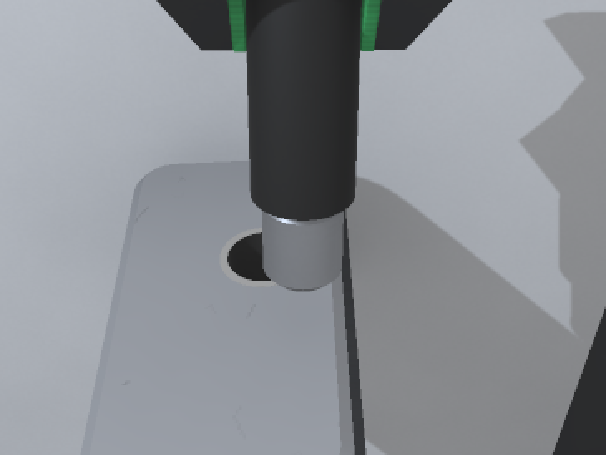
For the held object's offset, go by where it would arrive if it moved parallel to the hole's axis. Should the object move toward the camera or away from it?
away

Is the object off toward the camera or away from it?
toward

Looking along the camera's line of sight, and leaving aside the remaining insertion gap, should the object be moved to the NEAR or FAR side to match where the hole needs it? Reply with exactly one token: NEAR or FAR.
FAR

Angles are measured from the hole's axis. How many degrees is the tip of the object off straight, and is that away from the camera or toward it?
6°, toward the camera

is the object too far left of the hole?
no

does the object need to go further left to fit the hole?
yes

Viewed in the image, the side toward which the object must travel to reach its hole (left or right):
Left

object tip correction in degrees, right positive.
3

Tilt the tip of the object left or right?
Right
